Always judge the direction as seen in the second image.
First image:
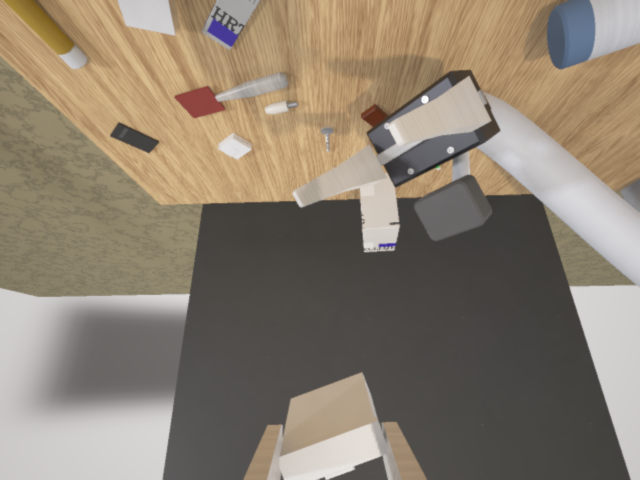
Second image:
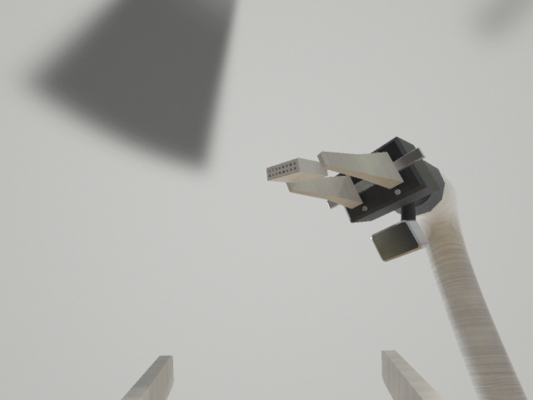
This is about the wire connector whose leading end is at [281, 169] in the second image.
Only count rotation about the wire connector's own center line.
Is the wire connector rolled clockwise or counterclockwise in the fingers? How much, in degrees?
clockwise, 19°
